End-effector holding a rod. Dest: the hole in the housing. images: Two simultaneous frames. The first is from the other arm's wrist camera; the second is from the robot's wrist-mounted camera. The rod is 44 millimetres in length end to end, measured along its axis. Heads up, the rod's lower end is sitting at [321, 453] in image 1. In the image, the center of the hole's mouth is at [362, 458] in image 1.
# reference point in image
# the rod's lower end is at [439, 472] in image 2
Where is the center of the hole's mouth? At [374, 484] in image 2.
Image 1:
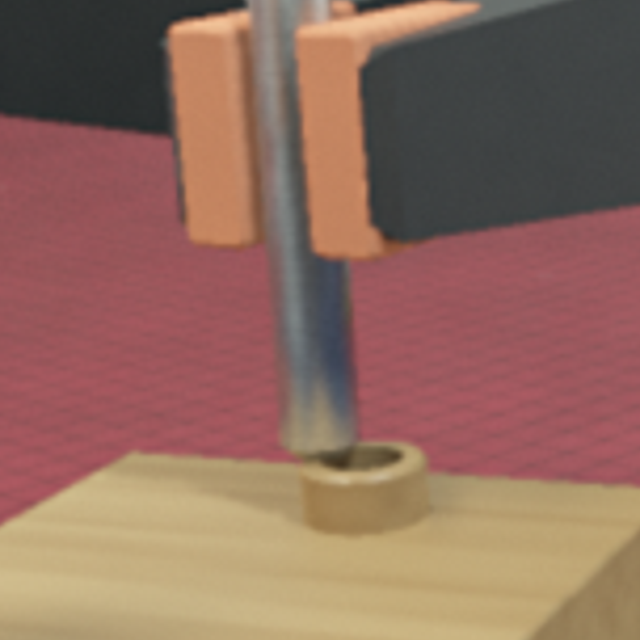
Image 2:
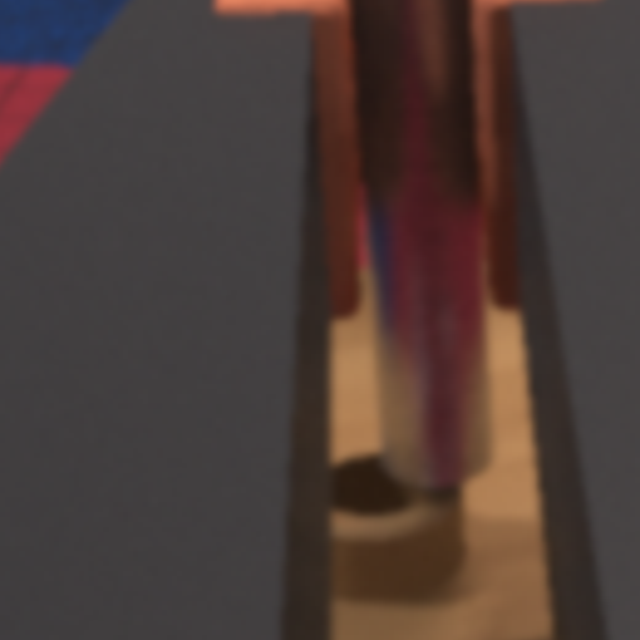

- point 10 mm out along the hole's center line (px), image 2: [366, 345]
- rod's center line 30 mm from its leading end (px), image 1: [298, 114]
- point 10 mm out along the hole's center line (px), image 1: [353, 347]
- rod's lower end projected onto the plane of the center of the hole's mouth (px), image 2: [439, 475]
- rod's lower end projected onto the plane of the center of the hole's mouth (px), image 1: [321, 455]
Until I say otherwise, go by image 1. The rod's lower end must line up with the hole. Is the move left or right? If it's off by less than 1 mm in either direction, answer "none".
right
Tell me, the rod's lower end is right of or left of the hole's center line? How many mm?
left, 3.5 mm
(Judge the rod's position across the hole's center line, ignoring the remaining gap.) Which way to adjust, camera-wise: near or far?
Near.
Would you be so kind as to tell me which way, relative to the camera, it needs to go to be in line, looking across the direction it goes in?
Toward the camera
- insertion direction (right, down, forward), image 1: [0.06, 0.97, 0.23]
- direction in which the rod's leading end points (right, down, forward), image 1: [0.05, 0.97, 0.24]
